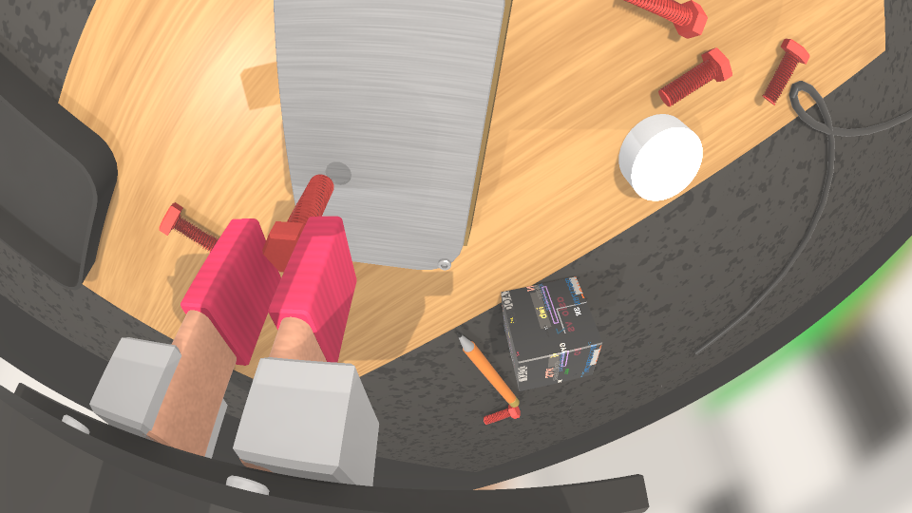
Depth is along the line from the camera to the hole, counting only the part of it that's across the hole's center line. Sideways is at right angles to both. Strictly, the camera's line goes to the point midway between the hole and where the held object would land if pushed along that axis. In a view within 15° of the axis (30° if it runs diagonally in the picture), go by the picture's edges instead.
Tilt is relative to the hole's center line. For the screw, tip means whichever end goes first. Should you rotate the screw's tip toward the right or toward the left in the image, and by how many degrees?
Toward the right, 2°

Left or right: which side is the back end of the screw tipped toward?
Right

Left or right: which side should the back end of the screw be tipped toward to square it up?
Left

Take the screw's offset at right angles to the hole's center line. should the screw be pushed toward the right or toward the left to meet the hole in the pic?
toward the right

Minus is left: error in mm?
-3 mm

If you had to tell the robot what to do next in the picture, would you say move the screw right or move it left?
I'd say move it right.

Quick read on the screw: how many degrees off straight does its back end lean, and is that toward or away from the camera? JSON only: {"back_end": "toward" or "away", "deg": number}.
{"back_end": "toward", "deg": 3}
